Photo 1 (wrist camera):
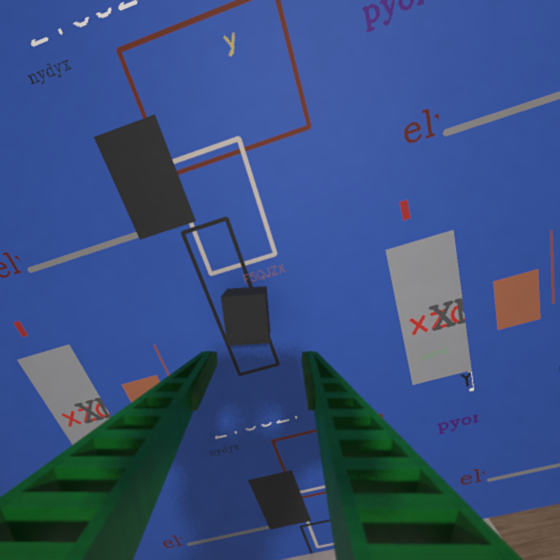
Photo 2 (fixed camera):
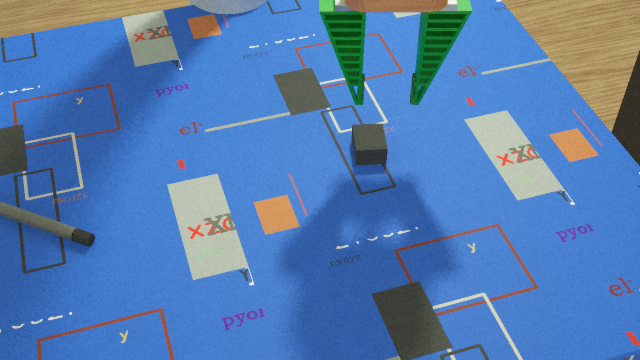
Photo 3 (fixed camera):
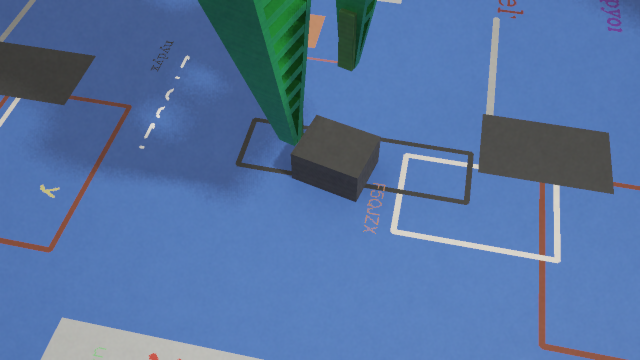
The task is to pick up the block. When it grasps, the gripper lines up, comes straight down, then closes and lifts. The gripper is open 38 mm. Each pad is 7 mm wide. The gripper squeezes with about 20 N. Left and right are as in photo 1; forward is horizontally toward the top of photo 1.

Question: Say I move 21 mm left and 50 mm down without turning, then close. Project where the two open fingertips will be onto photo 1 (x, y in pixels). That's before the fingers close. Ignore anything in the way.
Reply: [205, 314] and [263, 314]

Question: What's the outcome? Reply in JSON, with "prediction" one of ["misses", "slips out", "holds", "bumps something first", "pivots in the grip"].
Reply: {"prediction": "bumps something first"}

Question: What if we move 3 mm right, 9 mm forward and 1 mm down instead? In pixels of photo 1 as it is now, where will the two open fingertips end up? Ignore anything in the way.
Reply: [223, 339] and [309, 339]

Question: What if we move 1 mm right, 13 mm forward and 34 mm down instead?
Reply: [233, 303] and [299, 303]

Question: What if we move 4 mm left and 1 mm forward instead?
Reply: [209, 354] and [293, 354]

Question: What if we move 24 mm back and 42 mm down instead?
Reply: [236, 353] and [295, 353]

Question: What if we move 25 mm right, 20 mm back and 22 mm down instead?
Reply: [274, 367] and [342, 367]
